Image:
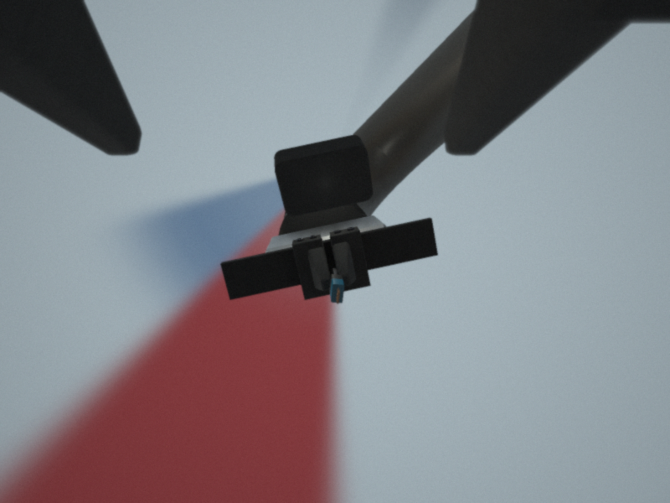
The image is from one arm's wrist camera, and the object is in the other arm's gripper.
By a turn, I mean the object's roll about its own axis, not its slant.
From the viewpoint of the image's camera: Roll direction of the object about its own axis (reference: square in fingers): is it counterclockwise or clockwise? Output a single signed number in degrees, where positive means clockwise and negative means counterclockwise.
18.0
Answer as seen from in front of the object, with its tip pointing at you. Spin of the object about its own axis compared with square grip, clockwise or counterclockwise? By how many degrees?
Clockwise, 18.0 degrees
